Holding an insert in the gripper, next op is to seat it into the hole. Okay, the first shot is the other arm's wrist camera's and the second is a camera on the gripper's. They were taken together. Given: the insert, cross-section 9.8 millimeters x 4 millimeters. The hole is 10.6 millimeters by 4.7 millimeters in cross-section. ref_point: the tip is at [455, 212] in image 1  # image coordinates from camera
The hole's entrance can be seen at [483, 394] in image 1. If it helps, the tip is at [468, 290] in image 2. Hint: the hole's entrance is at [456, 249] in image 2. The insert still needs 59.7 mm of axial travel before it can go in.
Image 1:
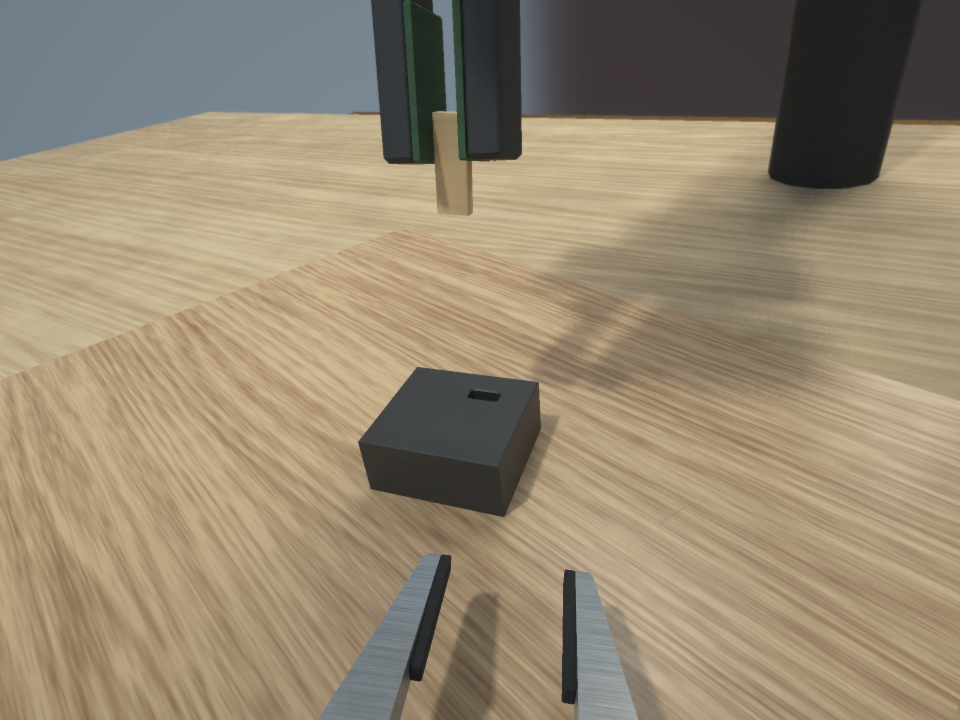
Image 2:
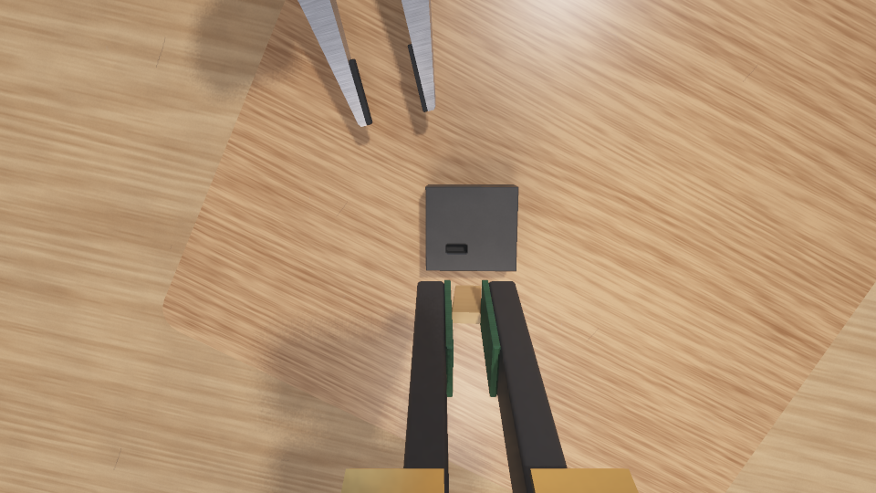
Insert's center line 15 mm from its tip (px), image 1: [453, 157]
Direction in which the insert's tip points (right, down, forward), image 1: [0.02, 0.87, 0.49]
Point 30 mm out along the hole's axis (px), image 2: [456, 261]
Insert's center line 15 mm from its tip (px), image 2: [466, 305]
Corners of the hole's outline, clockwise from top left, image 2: [446, 244], [467, 244], [467, 253], [446, 253]
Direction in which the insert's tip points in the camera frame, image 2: [0.09, -0.26, 0.96]
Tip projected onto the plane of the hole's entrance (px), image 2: [465, 257]
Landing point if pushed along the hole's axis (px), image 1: [475, 385]

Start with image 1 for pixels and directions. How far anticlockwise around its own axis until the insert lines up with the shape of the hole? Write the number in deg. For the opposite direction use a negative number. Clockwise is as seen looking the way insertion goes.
0

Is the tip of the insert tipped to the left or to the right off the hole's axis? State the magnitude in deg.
4° left

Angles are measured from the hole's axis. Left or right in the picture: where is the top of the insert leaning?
Right

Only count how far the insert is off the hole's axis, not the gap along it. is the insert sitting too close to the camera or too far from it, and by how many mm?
too far from the camera, 5.9 mm

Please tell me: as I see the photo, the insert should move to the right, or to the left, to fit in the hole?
To the right

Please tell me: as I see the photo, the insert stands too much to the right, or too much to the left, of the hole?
Too much to the left
